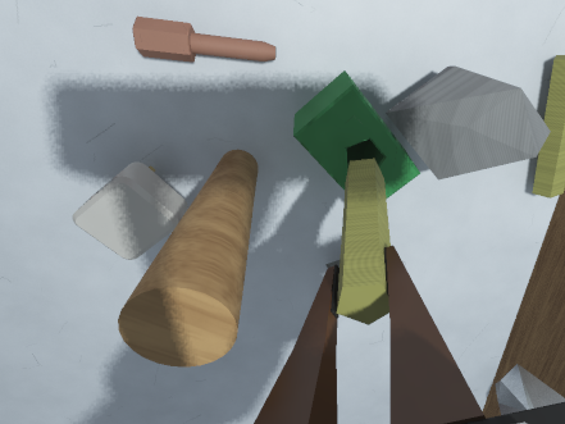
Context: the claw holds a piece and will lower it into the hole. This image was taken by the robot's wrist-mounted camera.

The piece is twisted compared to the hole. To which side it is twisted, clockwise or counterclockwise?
Clockwise
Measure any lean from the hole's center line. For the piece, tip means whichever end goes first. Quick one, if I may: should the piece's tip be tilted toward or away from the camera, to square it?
Away
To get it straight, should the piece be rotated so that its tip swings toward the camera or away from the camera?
Away from the camera
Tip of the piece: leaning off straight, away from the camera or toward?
Toward
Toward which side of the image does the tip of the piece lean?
Right
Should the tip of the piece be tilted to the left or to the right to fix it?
The tip should be tilted to the left.
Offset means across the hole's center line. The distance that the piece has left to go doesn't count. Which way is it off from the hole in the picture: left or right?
Left
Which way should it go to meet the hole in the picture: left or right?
Right
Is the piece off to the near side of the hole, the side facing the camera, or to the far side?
far
